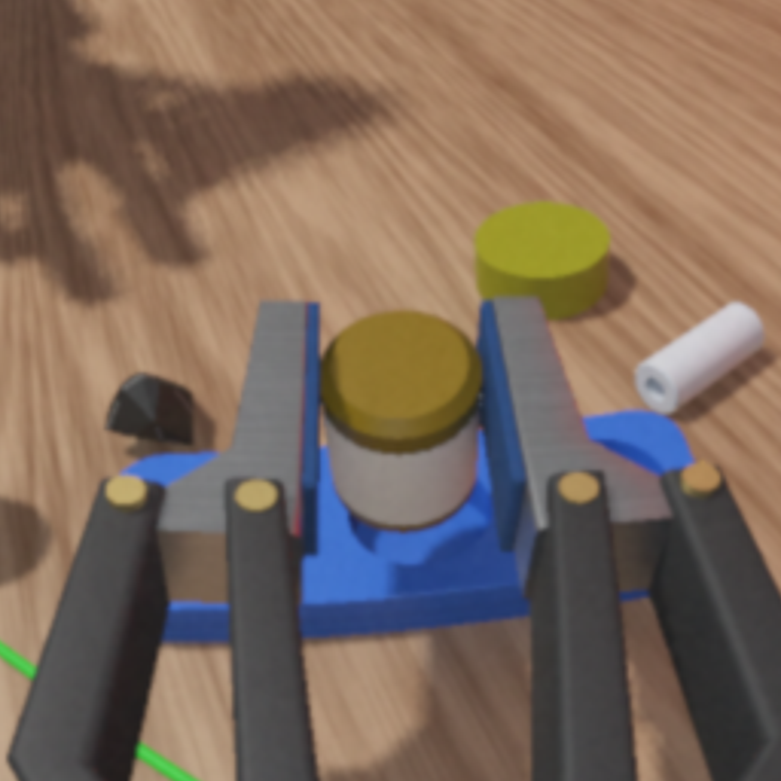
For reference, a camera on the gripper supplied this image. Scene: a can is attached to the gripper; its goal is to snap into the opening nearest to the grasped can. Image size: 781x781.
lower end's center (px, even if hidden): [404, 477]
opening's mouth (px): [419, 510]
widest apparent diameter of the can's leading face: 119 px
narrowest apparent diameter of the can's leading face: 98 px
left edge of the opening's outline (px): [347, 515]
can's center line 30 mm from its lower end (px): [399, 368]
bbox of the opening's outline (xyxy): [348, 460, 491, 564]
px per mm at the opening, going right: 5.8
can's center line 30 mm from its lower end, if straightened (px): [393, 337]
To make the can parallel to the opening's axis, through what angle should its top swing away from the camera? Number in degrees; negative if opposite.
+12
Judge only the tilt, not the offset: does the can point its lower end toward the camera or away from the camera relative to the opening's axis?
away
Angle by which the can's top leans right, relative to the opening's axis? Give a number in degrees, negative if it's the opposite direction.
+1
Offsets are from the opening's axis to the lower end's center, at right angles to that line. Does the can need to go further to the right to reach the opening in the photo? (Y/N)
Y
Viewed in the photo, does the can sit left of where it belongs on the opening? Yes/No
Yes
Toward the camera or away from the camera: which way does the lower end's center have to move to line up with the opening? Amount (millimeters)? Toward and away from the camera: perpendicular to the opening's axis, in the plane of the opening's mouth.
away, 4.6 mm
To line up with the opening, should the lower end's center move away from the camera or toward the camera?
away
